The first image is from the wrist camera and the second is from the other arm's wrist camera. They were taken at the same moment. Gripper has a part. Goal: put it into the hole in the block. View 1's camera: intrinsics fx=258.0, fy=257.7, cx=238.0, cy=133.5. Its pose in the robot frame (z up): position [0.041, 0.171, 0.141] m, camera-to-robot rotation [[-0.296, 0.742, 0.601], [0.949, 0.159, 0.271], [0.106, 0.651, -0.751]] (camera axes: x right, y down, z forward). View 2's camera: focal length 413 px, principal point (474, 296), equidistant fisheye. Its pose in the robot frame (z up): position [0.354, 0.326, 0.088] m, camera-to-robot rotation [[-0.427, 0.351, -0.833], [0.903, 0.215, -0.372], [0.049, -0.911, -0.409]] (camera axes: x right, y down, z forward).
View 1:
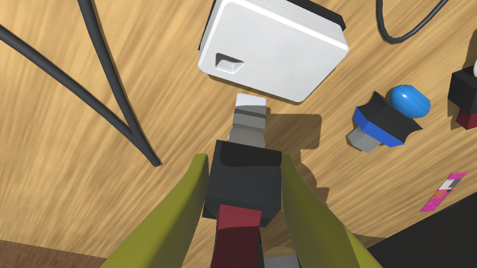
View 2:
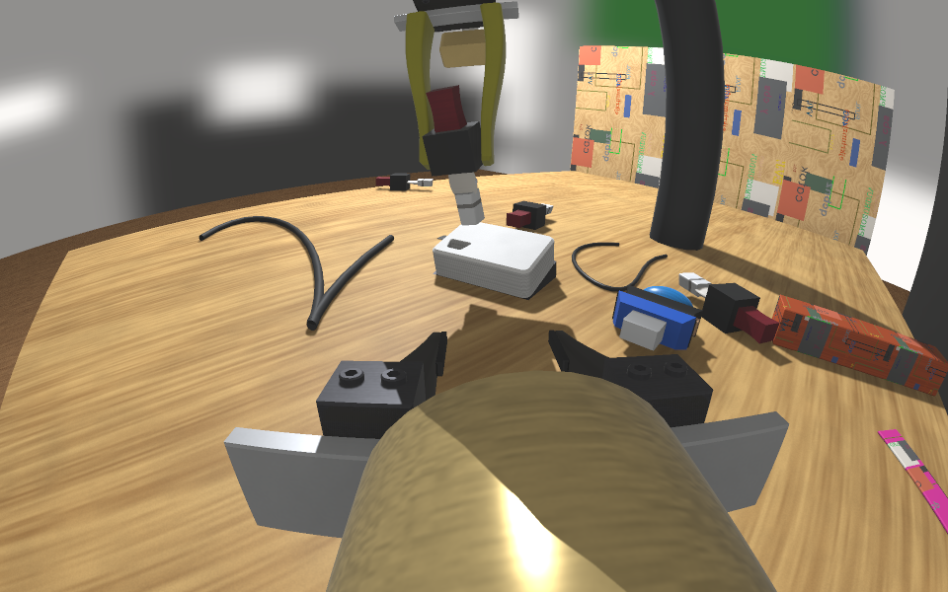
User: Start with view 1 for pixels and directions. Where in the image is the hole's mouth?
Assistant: (227, 64)
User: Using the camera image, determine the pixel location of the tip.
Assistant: (250, 101)
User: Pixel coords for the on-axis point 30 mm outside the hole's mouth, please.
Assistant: (226, 103)
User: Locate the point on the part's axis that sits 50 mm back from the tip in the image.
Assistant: (241, 182)
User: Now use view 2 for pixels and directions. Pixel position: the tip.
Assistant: (471, 221)
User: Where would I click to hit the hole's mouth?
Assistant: (457, 244)
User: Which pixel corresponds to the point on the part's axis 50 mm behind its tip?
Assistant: (455, 149)
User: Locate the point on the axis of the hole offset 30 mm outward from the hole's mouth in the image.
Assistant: (452, 206)
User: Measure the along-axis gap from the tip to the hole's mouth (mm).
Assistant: 21.8 mm
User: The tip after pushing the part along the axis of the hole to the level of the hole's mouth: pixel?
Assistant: (474, 249)
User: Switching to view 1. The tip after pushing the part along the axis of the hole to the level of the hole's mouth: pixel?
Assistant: (249, 74)
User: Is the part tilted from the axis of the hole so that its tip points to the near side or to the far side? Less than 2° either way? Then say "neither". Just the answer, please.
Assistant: far side
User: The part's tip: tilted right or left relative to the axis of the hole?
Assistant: right
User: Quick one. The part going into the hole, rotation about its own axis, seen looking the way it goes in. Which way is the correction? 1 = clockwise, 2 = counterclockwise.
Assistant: 1
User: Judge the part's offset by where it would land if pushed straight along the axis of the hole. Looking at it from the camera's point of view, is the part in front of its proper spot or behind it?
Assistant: behind
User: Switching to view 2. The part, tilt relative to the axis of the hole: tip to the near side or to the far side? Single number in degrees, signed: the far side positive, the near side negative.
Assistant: -4
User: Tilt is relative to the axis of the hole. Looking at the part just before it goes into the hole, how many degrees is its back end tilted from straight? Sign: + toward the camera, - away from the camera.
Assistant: -4°
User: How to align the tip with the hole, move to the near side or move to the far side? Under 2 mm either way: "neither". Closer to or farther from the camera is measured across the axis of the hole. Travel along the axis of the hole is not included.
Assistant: far side
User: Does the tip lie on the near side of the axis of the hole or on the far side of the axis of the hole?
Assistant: near side
